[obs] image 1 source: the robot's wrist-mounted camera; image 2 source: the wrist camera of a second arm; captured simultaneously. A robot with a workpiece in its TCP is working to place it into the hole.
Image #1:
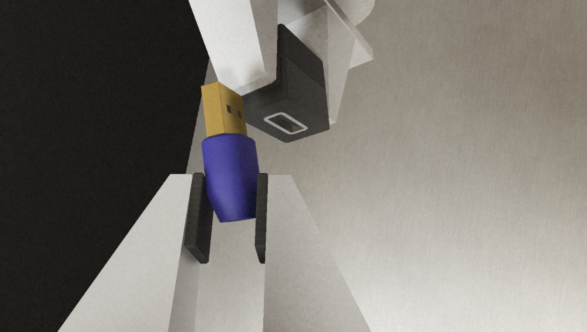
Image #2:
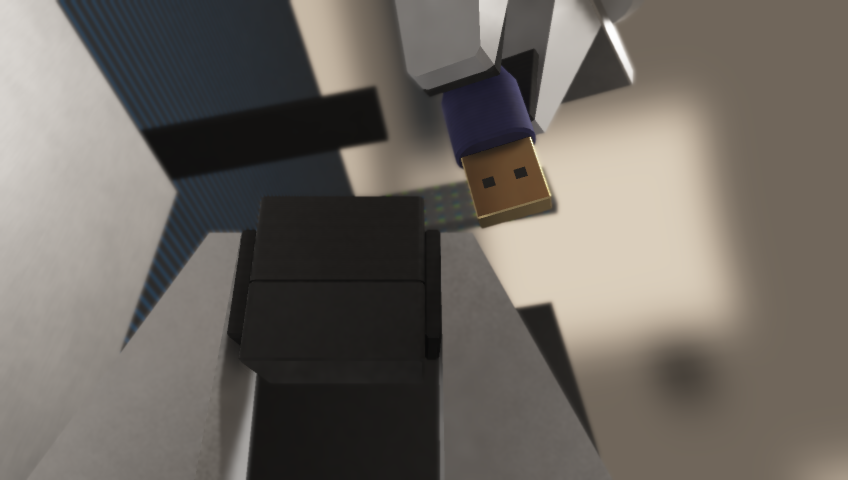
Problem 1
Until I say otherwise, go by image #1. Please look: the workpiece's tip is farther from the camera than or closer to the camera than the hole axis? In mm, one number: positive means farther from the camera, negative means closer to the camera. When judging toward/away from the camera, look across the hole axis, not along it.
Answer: -21
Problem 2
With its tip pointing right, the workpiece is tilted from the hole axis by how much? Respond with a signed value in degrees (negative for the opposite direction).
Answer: -6
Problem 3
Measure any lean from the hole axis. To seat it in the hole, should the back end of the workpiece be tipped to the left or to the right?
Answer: left
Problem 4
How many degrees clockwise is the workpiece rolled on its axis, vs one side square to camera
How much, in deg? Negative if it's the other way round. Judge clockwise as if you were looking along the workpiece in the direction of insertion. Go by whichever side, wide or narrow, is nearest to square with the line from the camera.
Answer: -26
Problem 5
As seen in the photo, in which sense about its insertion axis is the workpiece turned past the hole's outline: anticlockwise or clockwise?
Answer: clockwise
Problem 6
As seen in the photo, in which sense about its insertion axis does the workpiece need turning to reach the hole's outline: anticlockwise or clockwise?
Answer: anticlockwise
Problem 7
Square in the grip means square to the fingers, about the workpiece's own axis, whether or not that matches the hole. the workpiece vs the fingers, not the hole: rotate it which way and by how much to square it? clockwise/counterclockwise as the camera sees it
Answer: clockwise, 19°
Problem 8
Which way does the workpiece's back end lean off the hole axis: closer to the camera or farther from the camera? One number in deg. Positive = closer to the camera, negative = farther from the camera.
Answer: -10
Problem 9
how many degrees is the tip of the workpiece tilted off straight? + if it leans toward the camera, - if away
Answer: +10°
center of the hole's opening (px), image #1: (286, 123)
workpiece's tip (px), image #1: (222, 90)
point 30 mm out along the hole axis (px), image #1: (293, 226)
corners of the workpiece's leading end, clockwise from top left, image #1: (200, 85), (218, 80), (242, 95), (226, 100)
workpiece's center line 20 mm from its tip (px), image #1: (233, 175)
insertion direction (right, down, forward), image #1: [-0.06, -0.94, 0.33]
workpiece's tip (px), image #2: (515, 214)
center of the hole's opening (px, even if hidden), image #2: (348, 221)
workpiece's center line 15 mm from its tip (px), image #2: (492, 139)
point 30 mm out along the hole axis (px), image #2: (358, 73)
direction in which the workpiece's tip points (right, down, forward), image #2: [0.19, 0.88, -0.43]
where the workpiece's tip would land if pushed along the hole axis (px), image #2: (515, 221)
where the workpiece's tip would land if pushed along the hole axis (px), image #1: (222, 85)
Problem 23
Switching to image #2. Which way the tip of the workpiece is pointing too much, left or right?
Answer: It points too much to the right.
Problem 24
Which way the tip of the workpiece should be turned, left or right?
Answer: It should be turned to the left.
